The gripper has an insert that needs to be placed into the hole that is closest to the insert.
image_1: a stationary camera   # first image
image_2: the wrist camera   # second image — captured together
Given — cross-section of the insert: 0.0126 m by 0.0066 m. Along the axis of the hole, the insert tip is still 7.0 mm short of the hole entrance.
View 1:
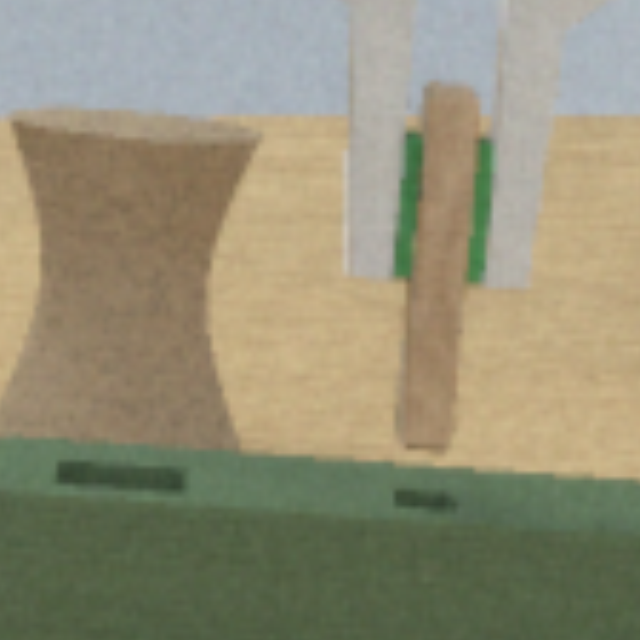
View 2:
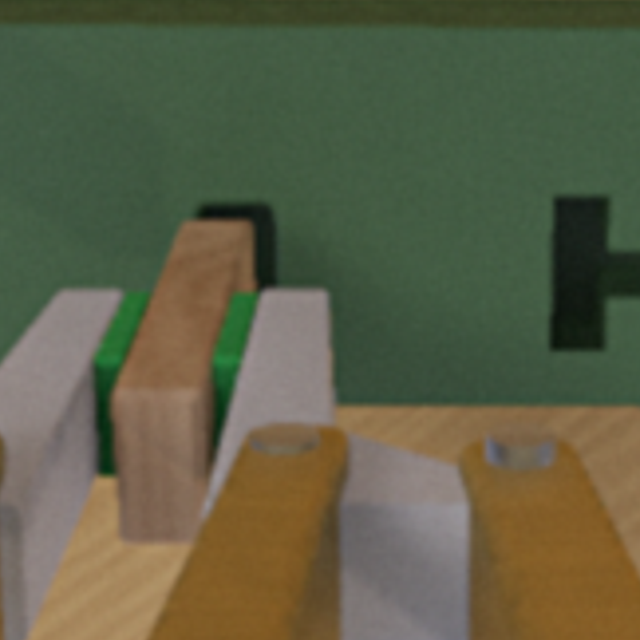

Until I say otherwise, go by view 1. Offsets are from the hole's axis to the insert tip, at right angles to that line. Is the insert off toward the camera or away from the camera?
away from the camera
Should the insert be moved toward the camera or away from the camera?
toward the camera
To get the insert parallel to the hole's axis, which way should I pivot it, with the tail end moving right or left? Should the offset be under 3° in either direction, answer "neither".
neither
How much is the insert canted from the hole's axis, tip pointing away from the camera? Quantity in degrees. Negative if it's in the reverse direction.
2
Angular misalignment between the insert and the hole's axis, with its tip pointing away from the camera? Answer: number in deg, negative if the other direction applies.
2
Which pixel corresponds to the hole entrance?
x=425, y=498
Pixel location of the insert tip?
x=422, y=441
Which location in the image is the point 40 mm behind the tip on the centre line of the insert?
x=448, y=129
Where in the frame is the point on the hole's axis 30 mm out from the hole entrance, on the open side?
x=445, y=264
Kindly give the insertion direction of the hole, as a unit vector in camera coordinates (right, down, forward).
[-0.09, 0.99, 0.13]
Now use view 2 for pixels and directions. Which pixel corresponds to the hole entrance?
x=236, y=272
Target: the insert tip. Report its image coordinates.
x=219, y=283
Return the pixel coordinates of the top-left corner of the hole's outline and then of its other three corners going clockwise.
x=195, y=204, x=274, y=204, x=276, y=339, x=198, y=338
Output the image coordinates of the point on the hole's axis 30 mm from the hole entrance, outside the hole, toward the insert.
x=204, y=371
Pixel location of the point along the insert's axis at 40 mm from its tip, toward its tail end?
x=168, y=444
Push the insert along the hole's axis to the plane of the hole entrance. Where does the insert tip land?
x=226, y=262
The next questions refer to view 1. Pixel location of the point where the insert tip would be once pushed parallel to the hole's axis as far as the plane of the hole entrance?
x=417, y=496
